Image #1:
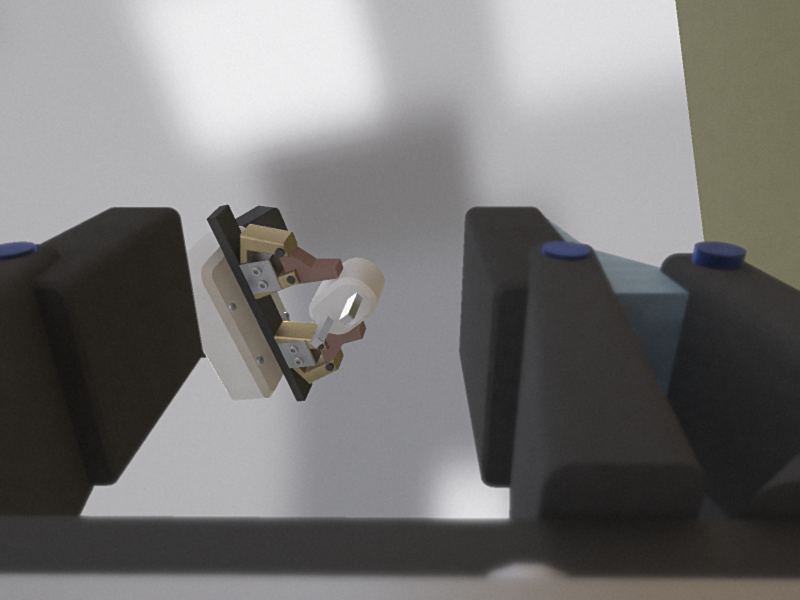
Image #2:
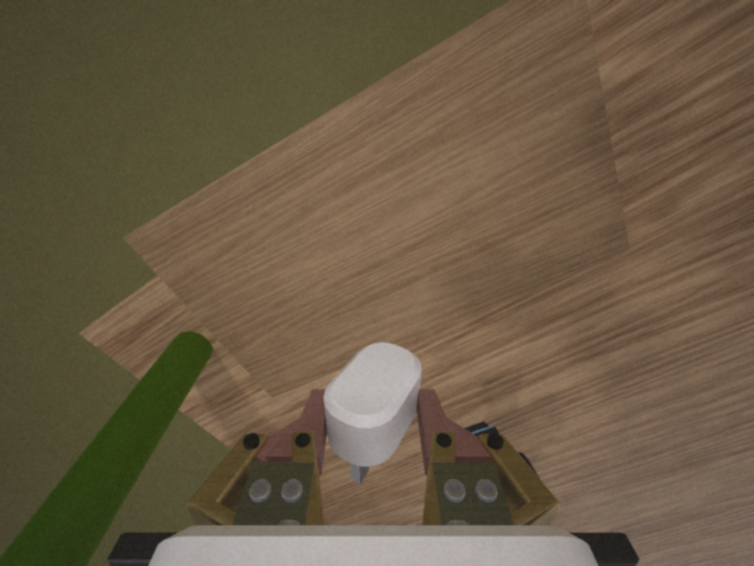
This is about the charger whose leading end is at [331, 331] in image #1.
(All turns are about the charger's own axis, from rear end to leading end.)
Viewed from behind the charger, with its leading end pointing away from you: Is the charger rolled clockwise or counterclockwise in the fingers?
Clockwise
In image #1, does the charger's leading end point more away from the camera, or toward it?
Toward
